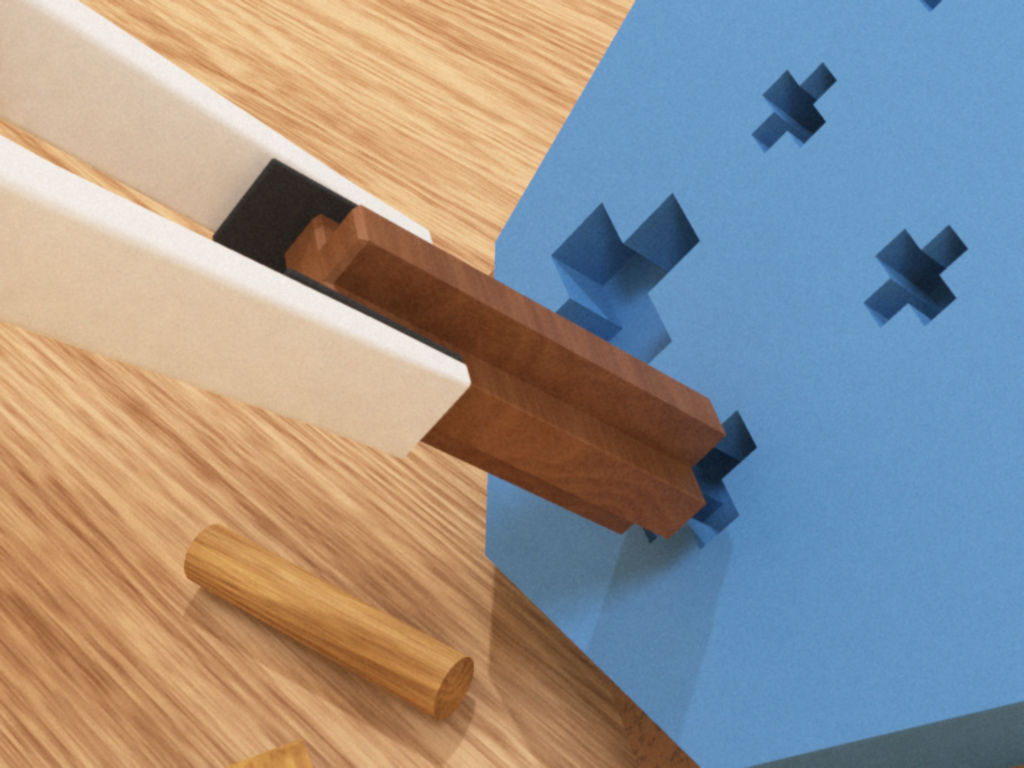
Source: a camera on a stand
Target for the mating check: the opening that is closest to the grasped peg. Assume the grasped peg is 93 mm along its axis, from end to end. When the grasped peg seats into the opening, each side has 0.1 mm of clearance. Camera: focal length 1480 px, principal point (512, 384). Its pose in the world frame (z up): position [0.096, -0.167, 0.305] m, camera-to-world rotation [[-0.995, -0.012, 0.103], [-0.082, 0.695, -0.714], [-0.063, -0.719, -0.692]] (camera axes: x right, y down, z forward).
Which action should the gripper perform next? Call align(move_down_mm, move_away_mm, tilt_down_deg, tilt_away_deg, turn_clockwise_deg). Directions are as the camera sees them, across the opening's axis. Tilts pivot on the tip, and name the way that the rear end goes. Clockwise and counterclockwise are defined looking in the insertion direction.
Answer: align(-0.8, 1.3, 0, -4, 0)
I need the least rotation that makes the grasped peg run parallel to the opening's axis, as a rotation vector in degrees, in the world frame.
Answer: [-2, -3, 3]
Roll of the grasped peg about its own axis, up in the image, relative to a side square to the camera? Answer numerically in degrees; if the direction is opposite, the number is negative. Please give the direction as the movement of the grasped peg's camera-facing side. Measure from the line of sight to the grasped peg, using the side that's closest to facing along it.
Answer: -29
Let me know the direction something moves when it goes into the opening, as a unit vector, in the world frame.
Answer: [-0.66, -0.23, -0.72]
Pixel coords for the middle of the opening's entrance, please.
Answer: (693, 477)
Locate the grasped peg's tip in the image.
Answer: (669, 469)
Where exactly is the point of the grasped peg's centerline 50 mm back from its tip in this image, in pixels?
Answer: (489, 377)
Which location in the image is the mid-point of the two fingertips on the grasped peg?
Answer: (415, 338)
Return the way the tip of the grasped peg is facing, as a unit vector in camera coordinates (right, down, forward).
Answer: [0.76, 0.39, 0.53]
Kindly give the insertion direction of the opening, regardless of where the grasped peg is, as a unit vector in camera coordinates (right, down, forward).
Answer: [0.72, 0.36, 0.59]
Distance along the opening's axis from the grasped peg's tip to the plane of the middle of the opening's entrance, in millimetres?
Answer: 8.6 mm
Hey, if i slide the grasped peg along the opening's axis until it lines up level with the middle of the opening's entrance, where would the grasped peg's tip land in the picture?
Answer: (695, 482)
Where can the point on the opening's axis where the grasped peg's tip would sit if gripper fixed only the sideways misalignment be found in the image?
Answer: (667, 464)
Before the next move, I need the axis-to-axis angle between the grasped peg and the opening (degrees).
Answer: 4°
